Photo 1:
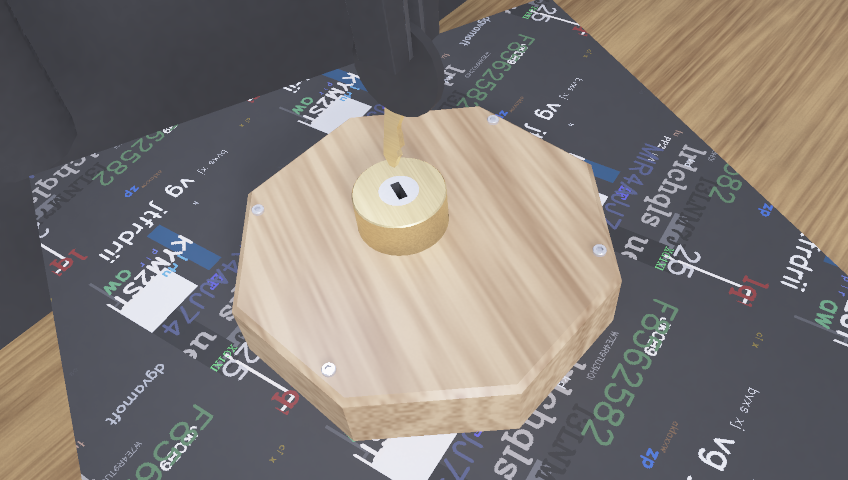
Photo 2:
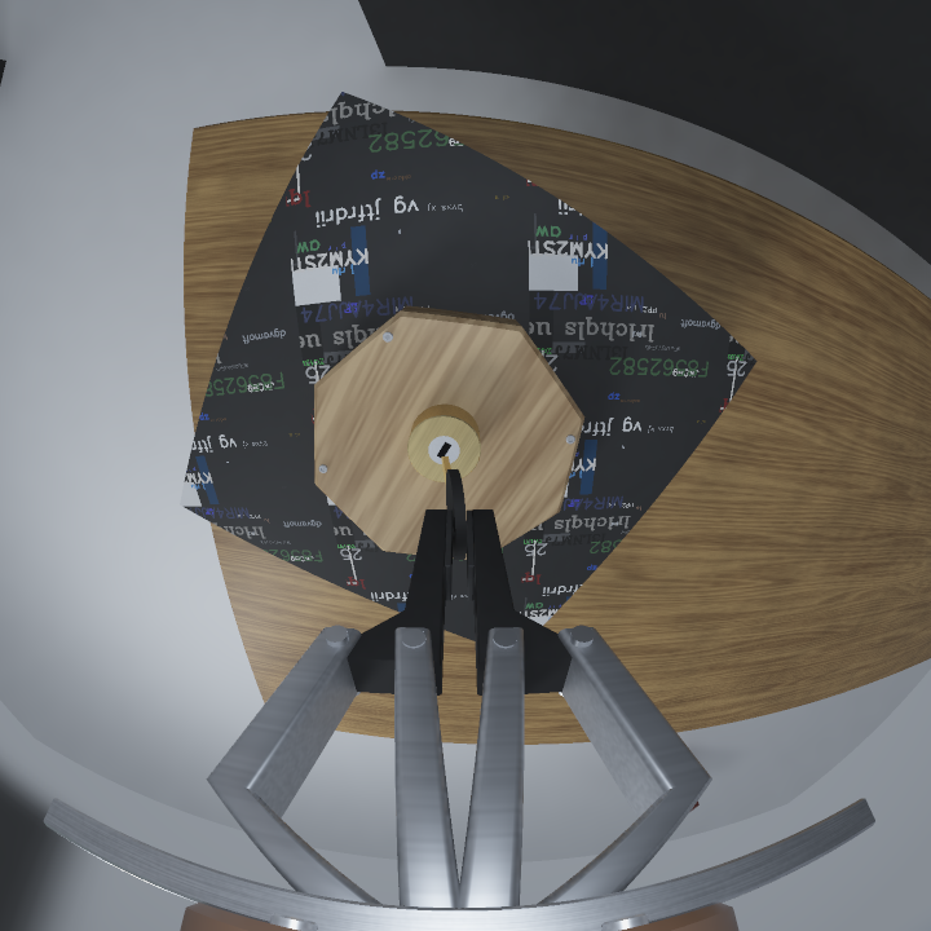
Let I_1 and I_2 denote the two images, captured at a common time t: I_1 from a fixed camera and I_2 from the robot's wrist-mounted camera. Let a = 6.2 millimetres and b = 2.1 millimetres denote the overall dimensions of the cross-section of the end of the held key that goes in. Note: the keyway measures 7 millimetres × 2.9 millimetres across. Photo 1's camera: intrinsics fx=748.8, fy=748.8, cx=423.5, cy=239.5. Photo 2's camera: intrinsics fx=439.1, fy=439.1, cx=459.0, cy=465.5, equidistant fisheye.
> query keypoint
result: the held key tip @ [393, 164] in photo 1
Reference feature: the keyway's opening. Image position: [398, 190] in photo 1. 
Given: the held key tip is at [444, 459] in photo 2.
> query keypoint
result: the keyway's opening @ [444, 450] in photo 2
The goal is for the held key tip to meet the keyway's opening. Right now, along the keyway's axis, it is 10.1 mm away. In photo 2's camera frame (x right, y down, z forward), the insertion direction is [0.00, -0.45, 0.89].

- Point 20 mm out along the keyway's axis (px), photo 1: [391, 142]
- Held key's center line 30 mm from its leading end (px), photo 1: [397, 78]
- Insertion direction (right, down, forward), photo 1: [0.07, 0.63, 0.77]
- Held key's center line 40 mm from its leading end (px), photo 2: [458, 527]
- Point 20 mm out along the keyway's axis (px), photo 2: [442, 474]
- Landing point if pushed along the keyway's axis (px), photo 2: [445, 448]
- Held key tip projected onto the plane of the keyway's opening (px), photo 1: [397, 188]
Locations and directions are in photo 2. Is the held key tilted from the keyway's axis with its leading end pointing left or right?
Left
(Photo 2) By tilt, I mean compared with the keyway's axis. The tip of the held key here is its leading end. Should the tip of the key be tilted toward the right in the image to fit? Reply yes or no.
yes
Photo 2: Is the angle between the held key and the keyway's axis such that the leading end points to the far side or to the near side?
Near side
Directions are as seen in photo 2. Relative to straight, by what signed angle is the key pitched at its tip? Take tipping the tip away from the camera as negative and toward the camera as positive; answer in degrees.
+4°
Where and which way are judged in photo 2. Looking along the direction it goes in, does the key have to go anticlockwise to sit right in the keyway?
No
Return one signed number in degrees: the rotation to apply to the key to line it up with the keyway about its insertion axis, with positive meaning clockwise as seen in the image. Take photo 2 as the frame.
30
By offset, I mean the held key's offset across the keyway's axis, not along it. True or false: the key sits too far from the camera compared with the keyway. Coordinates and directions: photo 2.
False
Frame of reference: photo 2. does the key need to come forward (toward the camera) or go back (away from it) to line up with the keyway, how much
back, 1.0 mm
